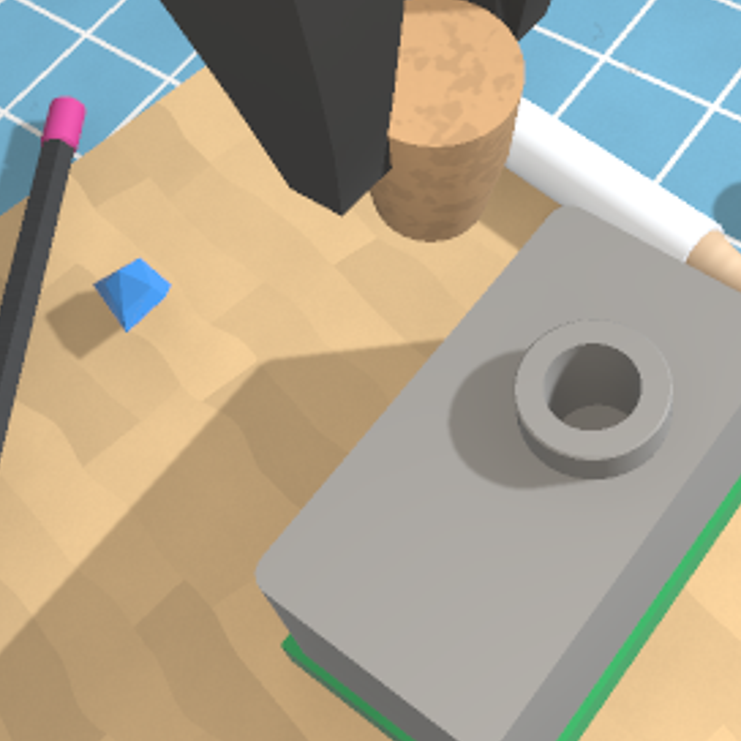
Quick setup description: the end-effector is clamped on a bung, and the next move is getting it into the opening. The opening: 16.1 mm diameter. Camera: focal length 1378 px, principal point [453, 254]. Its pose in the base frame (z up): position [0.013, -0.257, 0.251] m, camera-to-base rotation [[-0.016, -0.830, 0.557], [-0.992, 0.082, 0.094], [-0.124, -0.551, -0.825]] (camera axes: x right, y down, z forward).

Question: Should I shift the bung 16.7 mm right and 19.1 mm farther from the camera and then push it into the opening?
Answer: No. Swing the bung's top 8° left and 7° farther from the camera, pivoting on its leading end. Then make that move, and slide it straight in.

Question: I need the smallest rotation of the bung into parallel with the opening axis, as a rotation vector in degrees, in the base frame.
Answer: [-9, 7, 0]

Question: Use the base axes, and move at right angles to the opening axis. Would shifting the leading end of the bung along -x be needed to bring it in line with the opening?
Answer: no

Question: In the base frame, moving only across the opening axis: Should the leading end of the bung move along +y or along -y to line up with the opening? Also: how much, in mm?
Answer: -y, 15.1 mm

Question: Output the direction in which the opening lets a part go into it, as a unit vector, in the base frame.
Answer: [0.00, 0.00, -1.00]
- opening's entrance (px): [592, 386]
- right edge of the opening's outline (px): [641, 379]
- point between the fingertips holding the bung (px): [425, 106]
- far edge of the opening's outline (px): [584, 344]
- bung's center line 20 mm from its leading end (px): [433, 83]
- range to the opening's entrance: 22.7 cm
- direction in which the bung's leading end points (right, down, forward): [-0.03, 0.46, 0.89]
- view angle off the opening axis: 28°
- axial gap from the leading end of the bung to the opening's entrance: 84.1 mm
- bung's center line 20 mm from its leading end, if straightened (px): [400, 65]
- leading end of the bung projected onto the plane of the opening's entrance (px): [504, 508]
